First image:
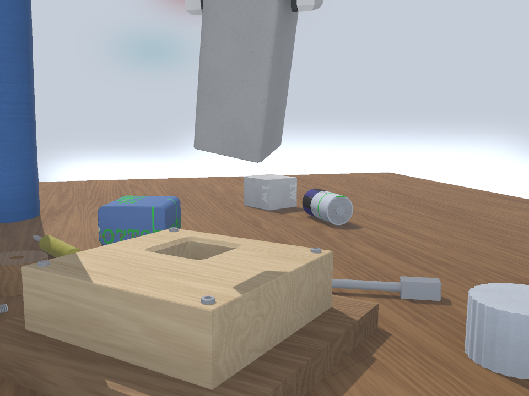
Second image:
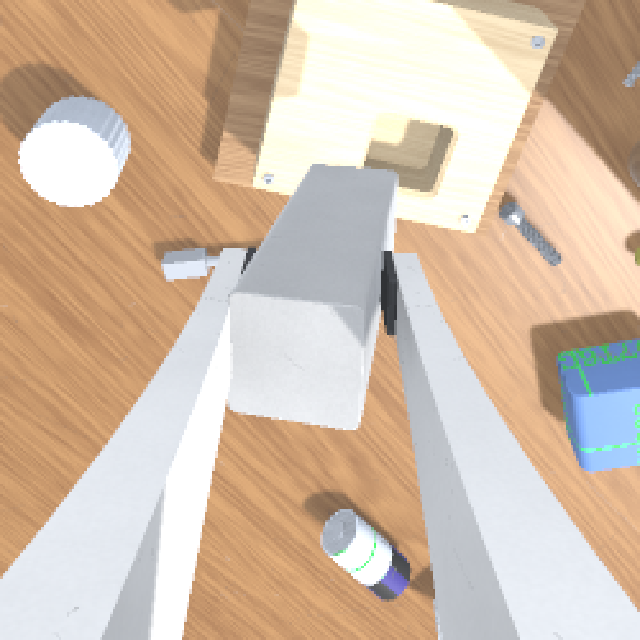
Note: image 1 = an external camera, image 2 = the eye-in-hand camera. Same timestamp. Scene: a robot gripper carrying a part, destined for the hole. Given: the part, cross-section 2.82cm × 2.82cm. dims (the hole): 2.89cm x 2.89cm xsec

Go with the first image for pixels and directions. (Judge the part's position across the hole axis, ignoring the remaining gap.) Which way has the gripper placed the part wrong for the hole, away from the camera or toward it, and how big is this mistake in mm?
Toward the camera, 14 mm.
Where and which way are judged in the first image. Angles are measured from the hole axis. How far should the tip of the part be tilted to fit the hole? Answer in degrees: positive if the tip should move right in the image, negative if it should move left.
+5°
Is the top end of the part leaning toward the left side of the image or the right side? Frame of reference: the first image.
Right side
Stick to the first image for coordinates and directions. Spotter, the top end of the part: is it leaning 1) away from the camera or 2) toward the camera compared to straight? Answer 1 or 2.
2
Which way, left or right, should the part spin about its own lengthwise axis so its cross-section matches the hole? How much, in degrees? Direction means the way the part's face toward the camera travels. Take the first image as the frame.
Left, 13°
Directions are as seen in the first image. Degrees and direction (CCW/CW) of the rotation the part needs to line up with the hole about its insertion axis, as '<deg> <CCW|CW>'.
13 CW
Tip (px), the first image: [238, 146]
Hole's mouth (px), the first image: [194, 247]
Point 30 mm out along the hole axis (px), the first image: [193, 179]
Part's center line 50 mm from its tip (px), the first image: [251, 17]
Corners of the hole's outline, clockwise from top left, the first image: [146, 249], [189, 237], [240, 245], [200, 259]
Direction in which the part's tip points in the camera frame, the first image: [-0.11, 0.91, 0.39]
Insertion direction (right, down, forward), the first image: [-0.01, 0.99, 0.15]
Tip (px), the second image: [351, 208]
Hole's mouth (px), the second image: [406, 156]
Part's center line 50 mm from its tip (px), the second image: [325, 276]
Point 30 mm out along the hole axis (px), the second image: [416, 199]
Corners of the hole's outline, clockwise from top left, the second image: [379, 114], [456, 130], [431, 196], [358, 180]
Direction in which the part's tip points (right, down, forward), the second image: [0.22, -0.24, 0.94]
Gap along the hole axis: 45 mm
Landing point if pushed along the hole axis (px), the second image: [346, 142]
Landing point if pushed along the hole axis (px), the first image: [238, 254]
